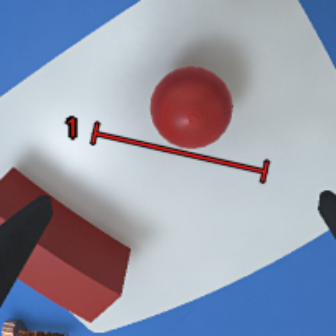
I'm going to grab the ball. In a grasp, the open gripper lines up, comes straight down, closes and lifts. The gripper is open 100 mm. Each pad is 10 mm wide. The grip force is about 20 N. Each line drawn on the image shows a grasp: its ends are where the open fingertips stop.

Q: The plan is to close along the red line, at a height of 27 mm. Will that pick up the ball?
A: No.
